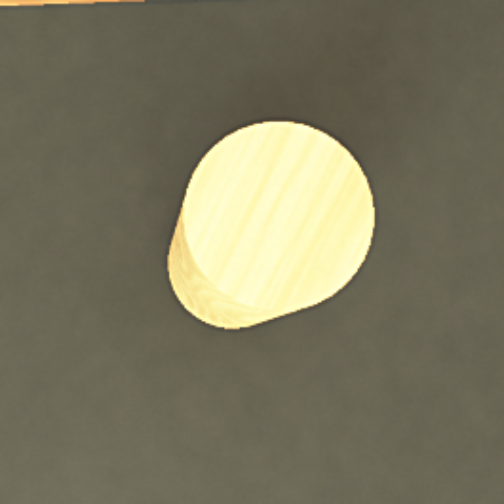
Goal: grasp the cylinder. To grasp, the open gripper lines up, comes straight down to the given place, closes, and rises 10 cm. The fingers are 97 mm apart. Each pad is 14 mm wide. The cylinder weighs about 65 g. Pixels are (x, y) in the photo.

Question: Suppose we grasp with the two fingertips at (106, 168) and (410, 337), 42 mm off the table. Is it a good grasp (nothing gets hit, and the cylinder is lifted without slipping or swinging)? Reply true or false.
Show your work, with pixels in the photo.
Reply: Way in: clear.
The fingers overlap it by 27 mm from their tips.
Width at the pads: 44 mm
Once gripped, the pads press on it head-on.
Weight: about 65 g
Center of mass: (251, 244), 3 mm horizontally from the middle of where it's gripped
The pads can hold that.
Answer: true
